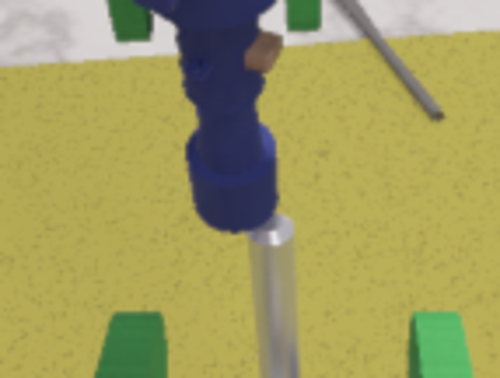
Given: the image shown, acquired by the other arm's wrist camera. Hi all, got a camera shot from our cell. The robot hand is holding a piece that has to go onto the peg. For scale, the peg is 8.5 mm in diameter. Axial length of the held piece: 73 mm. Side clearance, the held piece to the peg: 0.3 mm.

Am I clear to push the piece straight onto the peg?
No. Tilt the piece's tail end 12.1° further from the camera, pivoting on its leading end. Move the piece 0.56 cm to the right and 0.29 cm nearer to the camera. Then guide it straight on.
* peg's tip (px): (269, 221)
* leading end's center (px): (236, 199)
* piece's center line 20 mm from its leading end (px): (228, 124)
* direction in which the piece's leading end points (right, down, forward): [0.00, 0.48, 0.87]
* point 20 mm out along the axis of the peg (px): (263, 130)
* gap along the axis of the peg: 0.32 cm
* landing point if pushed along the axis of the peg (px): (237, 212)
